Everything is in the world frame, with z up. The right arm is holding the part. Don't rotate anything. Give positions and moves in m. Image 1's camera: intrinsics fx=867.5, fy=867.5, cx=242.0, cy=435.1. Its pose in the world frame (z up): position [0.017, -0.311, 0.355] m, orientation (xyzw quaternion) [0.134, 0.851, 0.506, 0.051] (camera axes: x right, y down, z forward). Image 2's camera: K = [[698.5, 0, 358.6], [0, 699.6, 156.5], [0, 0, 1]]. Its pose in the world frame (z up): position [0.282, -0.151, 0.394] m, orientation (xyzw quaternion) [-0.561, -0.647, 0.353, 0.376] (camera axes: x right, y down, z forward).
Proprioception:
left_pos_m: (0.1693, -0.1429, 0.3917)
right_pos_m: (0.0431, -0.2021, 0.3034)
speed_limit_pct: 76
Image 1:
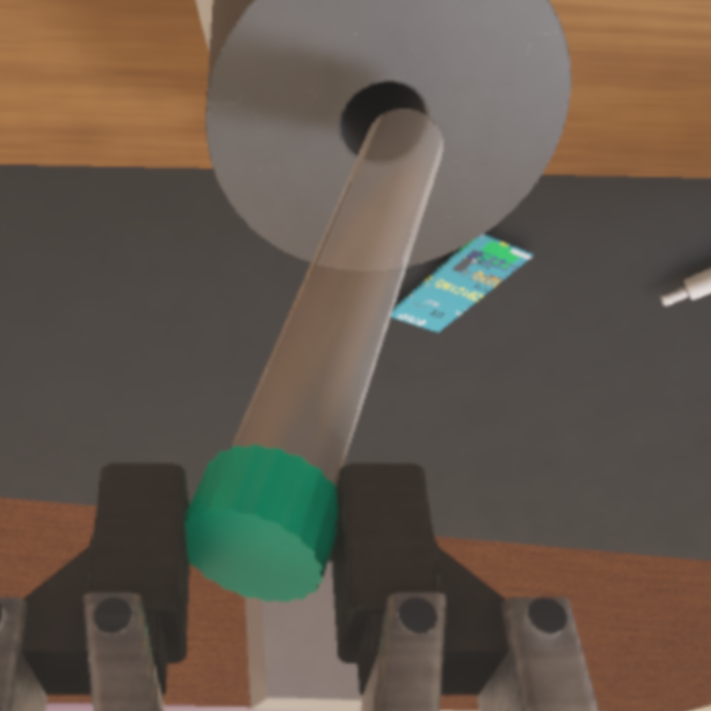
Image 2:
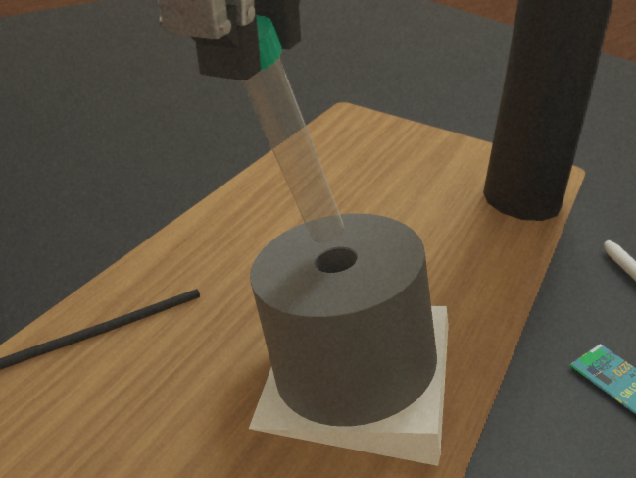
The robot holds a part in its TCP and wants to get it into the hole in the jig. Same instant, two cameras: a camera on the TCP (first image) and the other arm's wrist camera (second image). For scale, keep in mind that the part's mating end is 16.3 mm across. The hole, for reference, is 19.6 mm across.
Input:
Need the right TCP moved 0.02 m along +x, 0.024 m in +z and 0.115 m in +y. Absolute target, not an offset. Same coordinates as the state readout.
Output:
(0.0631, -0.0871, 0.3274)

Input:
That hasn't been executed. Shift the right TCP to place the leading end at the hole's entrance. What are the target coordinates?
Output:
(0.0469, -0.1966, 0.2904)
